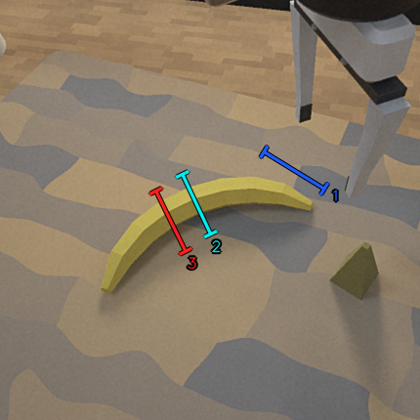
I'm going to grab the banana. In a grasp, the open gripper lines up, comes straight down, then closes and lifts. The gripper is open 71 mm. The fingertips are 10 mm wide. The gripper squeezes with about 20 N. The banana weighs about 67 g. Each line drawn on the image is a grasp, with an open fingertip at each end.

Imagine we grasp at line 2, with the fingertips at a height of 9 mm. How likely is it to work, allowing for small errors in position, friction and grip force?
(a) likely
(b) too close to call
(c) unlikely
a
